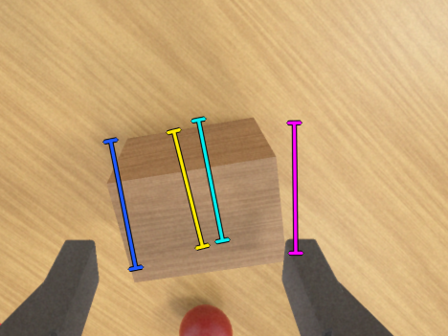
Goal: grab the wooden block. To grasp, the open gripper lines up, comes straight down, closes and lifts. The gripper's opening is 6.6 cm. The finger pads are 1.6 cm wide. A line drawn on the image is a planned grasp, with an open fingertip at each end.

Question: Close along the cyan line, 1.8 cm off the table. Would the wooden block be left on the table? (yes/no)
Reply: no
